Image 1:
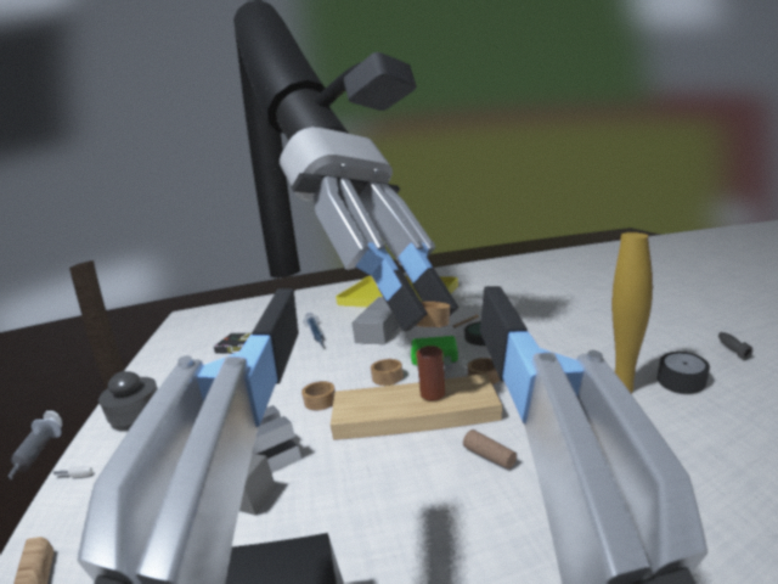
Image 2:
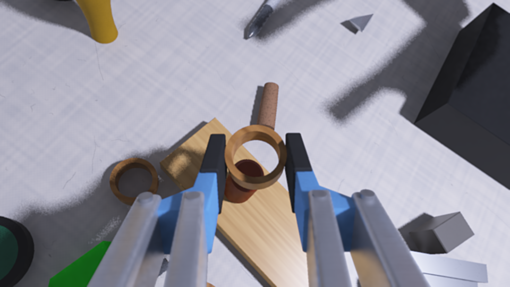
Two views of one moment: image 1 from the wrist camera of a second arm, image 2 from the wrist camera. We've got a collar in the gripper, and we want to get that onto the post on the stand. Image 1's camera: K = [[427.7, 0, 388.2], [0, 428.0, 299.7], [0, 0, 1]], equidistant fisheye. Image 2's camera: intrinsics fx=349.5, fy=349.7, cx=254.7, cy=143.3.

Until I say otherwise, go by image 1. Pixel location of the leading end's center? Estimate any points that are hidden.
(428, 322)
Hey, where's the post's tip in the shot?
(429, 349)
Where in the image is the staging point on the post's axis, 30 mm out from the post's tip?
(425, 308)
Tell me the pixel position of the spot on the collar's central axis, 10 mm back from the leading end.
(429, 308)
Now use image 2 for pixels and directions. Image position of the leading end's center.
(255, 161)
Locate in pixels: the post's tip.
(248, 174)
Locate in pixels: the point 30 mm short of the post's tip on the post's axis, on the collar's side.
(260, 157)
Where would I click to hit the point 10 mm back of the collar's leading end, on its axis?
(255, 155)
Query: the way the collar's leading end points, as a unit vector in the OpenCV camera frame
[0.01, 0.34, 0.94]
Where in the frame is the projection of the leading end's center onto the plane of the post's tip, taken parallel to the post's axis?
(248, 172)
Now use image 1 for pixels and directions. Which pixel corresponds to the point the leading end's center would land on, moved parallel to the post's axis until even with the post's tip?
(430, 350)
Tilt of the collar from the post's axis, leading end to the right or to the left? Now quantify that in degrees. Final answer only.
7 deg left
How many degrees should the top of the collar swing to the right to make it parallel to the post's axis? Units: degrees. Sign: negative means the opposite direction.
-7
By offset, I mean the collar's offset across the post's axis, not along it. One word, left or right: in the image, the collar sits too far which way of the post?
right
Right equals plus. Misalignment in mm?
0.9 mm
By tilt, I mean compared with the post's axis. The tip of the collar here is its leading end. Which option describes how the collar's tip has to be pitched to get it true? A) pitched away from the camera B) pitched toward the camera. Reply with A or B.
A
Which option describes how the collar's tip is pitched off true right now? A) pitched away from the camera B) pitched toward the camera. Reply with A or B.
B
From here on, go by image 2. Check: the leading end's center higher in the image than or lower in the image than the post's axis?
higher
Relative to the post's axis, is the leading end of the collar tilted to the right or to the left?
right
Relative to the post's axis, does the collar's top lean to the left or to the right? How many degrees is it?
12 deg left
